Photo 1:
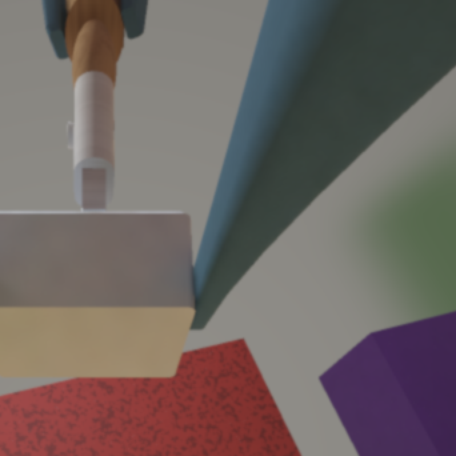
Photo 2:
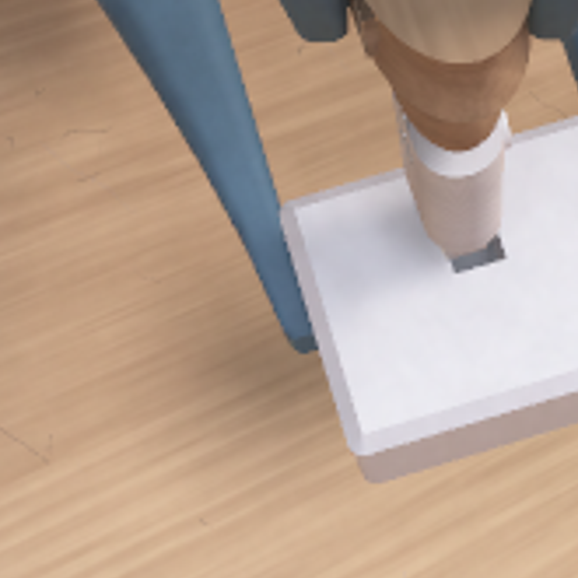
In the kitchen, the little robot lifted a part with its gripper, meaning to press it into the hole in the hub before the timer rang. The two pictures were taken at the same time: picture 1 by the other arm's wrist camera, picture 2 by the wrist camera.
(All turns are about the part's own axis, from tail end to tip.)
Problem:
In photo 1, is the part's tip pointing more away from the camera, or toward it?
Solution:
Toward
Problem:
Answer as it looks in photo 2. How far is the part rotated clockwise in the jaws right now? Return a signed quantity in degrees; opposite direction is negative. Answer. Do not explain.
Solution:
-18
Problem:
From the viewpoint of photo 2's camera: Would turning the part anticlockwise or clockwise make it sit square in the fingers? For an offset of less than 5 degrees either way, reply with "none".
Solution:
Clockwise
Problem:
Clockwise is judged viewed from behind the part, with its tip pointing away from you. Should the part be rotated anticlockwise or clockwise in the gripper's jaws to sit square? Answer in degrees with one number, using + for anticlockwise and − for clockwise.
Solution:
-18
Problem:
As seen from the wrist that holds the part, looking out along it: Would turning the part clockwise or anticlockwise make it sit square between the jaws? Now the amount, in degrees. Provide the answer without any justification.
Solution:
18 degrees clockwise
